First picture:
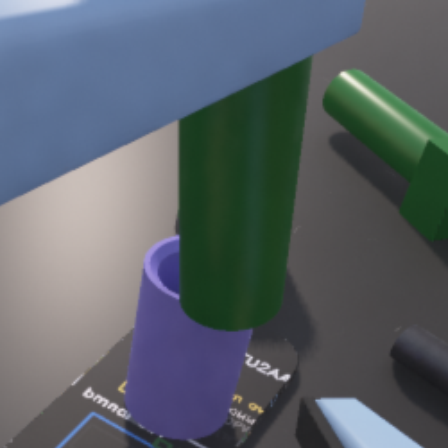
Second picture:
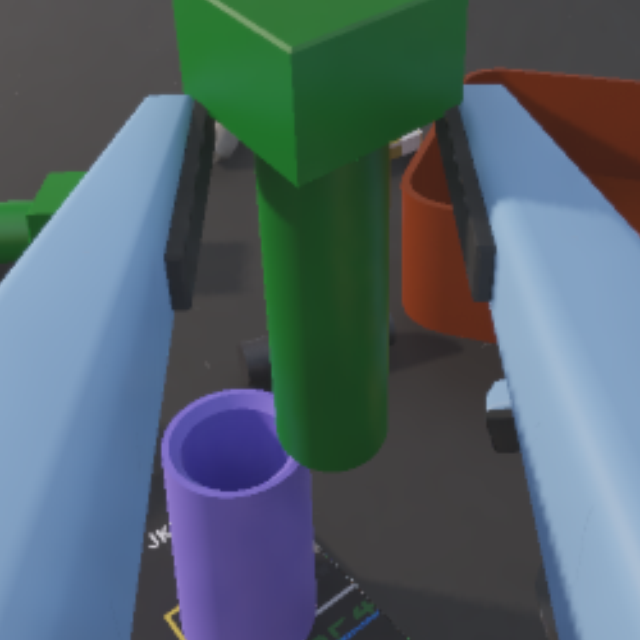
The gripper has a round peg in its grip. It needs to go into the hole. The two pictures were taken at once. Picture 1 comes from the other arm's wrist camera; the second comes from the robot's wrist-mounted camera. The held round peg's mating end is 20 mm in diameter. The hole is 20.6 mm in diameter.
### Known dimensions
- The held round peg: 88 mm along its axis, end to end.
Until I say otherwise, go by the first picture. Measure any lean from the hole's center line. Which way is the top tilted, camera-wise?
Toward the camera.
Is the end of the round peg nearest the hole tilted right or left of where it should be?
right
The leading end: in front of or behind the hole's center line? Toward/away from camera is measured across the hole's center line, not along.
in front
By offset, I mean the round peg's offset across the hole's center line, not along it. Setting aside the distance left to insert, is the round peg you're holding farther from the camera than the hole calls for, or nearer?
Nearer
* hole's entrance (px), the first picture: (205, 268)
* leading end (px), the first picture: (230, 296)
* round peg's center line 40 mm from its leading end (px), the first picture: (241, 107)
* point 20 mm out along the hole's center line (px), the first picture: (222, 187)
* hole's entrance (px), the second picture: (235, 439)
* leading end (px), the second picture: (331, 422)
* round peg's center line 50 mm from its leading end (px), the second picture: (323, 201)
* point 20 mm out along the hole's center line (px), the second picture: (227, 349)
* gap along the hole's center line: 6.3 mm
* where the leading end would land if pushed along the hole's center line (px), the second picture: (332, 450)
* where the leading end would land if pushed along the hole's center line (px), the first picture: (224, 321)
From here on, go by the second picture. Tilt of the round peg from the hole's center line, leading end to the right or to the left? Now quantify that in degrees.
right, 0.6°
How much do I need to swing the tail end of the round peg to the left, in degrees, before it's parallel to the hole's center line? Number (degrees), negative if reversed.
-0.6
